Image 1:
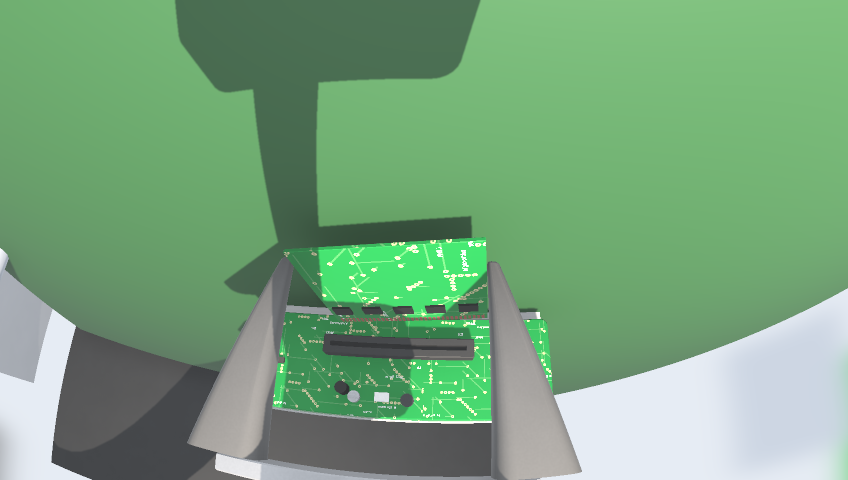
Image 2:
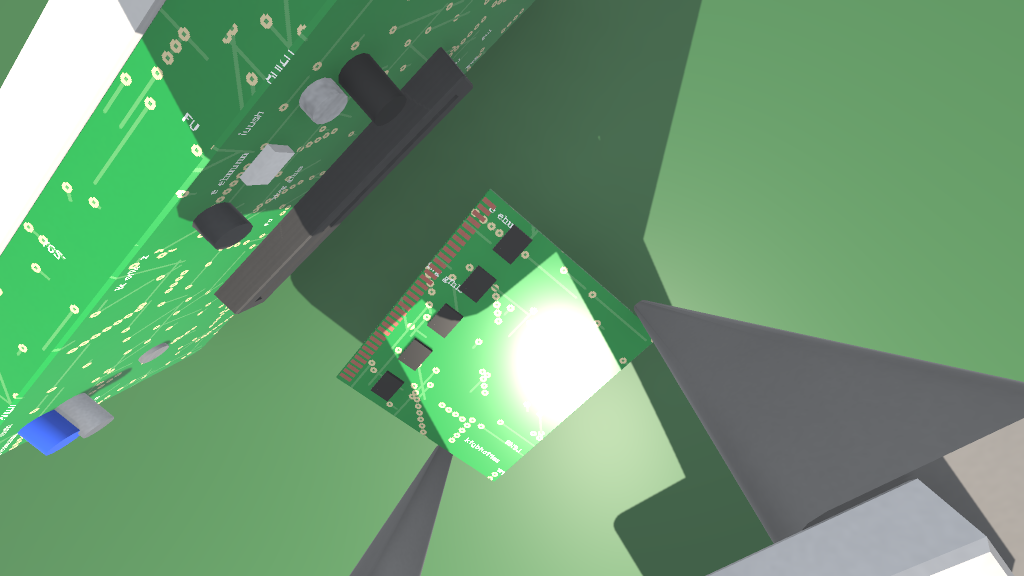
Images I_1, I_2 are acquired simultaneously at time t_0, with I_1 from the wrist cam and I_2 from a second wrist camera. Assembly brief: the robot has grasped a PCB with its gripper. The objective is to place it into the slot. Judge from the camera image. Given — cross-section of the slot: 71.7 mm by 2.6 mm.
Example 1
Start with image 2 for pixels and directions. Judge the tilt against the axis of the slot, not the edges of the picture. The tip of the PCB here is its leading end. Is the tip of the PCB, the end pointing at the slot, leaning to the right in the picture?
No
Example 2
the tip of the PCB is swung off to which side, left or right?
left
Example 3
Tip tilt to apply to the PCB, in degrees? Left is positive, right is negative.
-10°
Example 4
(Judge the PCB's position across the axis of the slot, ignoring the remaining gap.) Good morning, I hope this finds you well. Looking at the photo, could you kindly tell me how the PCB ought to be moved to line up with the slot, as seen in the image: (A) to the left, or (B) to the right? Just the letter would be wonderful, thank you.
B
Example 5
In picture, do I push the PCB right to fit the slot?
Yes
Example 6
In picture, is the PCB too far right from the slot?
No
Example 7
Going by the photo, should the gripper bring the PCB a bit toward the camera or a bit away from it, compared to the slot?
A bit toward the camera, 10.0 mm.
